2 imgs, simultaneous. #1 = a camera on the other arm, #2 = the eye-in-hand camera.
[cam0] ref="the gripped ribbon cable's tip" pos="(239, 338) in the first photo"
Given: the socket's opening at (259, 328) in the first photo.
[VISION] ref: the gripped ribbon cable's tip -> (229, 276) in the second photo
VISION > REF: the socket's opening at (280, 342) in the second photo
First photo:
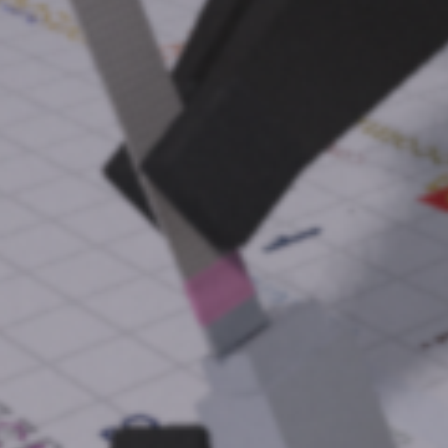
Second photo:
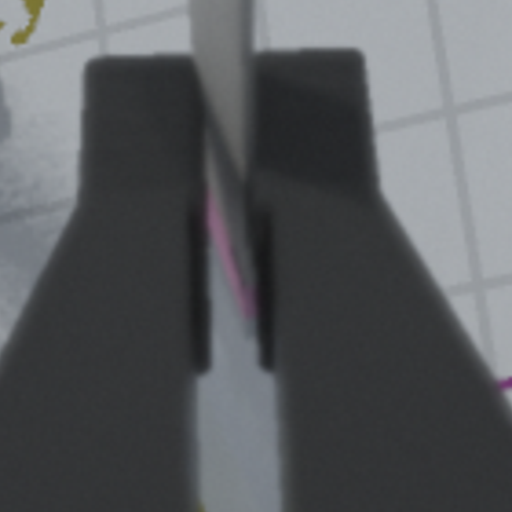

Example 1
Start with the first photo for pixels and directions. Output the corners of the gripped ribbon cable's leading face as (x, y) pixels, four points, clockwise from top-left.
(211, 356), (261, 322), (267, 321), (217, 355)

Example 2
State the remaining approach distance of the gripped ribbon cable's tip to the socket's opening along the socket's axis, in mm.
1.1 mm

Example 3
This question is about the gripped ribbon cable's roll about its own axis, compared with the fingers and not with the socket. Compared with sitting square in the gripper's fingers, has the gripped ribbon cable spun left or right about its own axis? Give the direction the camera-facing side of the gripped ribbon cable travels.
right

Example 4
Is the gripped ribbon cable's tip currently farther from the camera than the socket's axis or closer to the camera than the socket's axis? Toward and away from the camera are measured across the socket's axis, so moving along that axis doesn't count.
closer

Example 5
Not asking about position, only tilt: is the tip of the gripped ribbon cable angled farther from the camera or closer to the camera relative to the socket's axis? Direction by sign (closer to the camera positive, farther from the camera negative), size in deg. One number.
0

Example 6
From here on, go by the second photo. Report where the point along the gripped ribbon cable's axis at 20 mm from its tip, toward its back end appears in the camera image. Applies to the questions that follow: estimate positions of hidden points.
(224, 156)

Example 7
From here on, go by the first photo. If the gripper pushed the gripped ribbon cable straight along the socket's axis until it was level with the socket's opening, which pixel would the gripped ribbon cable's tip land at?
(243, 346)

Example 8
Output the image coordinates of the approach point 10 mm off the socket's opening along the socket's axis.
(231, 256)

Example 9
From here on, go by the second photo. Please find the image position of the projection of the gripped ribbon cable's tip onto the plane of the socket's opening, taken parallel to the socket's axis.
(229, 281)

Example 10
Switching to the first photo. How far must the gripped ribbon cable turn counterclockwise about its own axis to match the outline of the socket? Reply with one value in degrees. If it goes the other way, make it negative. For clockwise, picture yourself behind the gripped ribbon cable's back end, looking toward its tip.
+5

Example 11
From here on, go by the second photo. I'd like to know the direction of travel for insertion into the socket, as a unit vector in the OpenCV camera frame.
[0.02, 0.41, 0.91]

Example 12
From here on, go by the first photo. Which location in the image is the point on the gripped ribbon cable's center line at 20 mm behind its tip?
(180, 188)

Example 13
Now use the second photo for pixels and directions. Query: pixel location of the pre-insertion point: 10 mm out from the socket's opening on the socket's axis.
(282, 290)
